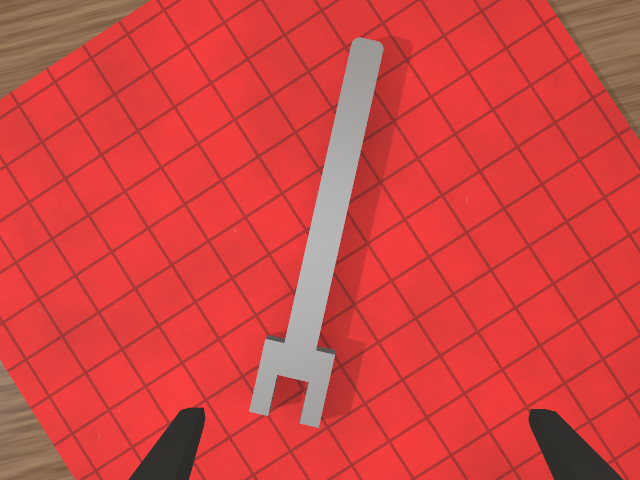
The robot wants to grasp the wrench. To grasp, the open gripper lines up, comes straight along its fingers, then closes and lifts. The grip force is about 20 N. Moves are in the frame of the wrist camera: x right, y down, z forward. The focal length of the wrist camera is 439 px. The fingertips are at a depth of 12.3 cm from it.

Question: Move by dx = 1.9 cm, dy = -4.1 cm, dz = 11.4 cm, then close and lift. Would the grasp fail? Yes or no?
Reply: No

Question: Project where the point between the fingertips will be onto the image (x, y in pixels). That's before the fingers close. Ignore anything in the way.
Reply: (378, 253)
